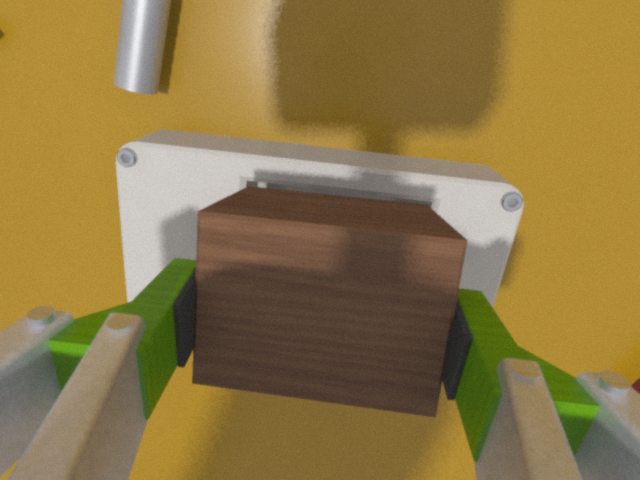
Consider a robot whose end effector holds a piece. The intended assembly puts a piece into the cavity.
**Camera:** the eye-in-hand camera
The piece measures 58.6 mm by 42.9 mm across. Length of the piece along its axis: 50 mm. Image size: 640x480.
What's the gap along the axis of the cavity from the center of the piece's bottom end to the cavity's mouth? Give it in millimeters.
11.0 mm
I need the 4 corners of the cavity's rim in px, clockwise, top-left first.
(245, 182), (433, 203), (406, 324), (240, 303)
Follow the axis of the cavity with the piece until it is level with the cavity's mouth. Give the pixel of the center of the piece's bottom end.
(330, 243)
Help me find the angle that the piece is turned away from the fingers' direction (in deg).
13
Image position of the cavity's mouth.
(330, 256)
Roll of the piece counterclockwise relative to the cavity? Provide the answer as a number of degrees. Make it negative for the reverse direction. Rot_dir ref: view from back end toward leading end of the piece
+1
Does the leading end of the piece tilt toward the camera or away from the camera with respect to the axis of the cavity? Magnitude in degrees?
10° away
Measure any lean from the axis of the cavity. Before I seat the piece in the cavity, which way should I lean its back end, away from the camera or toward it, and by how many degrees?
Away from the camera, by 10 degrees.
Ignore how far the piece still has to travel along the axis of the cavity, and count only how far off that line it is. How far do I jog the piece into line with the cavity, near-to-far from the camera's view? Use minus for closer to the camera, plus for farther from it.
+5.3 mm
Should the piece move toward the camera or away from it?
away
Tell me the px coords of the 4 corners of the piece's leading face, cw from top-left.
(251, 188), (423, 206), (405, 323), (244, 303)
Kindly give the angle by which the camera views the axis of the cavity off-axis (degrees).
26
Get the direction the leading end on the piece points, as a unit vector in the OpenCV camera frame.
[0.10, -0.22, 0.97]
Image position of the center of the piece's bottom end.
(329, 257)
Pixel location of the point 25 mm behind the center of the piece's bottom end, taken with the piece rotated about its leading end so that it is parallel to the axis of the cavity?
(326, 295)
